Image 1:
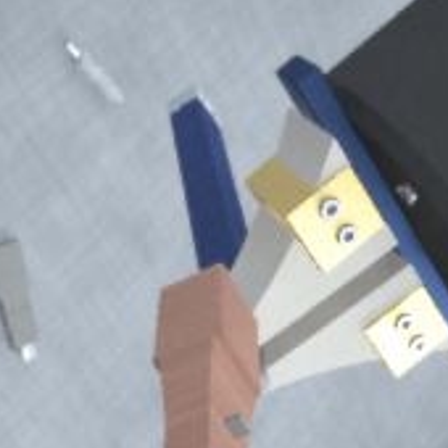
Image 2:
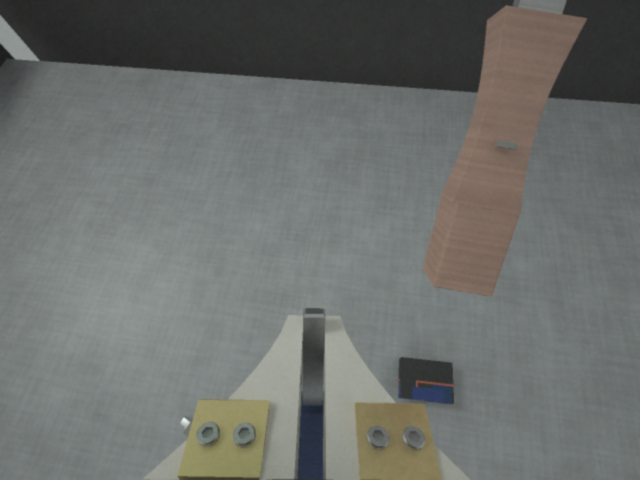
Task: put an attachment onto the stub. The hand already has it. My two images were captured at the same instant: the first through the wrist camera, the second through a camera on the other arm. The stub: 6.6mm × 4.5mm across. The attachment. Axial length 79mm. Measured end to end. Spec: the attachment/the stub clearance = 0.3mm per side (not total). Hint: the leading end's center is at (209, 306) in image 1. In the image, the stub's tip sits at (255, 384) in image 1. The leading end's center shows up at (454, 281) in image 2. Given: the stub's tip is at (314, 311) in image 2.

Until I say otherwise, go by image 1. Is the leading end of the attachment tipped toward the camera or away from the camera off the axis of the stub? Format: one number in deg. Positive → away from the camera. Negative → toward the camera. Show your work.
Leading end at (209, 306)
30 mm back along its center line: (206, 416)
If it were straight, that would be at (232, 425)
The difference has a component of 13.2 px toward the camera
At about 4.46 px/mm, that's 13.2 / 4.46 = 3.0 mm
Its rear end leans asin(3.0 / 30) = 6° that way, so its leading end points away from the camera
=> +6

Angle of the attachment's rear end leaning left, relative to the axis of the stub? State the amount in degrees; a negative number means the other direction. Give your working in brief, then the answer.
Leading end at (209, 306)
30 mm back along its center line: (206, 416)
If it were straight, that would be at (232, 425)
The difference has a component of 23.0 px left
At about 6.43 px/mm, that's 23.0 / 6.43 = 3.6 mm
Its rear end leans asin(3.6 / 30) = 7° that way, so its leading end points right
=> +7

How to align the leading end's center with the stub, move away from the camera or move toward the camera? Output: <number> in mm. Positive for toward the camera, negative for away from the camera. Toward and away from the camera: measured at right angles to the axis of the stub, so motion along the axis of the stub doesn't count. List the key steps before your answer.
Image 1: leading end at (209, 306), stub at (255, 384)
Image 2: leading end at (454, 281), stub at (314, 311)
Let g be the gap along the axis, d the offset away from image 1's camera, and s the offset to the right in image 1
s ≈ -5.6 mm
In image 1 it looks -15.6 mm out along the axis: 0.7 g + 0.71 d + 0.01 s = -15.6
In image 2 it looks 36.3 mm across the axis (right is positive): -0.93 d - 0.38 s = 36.3
Solving: g = 15.1 mm, d = -36.7 mm
=> -36.7

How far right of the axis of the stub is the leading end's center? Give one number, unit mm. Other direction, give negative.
-5.6

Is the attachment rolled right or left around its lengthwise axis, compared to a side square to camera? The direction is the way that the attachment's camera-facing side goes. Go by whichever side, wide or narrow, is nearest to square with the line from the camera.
Left

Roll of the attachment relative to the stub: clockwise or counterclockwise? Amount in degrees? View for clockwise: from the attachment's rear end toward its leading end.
Clockwise, 6 degrees

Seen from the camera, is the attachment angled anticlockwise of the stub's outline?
No
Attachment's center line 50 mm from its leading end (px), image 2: (517, 72)
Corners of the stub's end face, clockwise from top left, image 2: (305, 308), (322, 308), (322, 313), (305, 313)
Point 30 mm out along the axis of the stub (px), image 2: (316, 214)
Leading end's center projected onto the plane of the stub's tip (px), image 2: (445, 331)
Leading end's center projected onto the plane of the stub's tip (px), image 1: (199, 256)
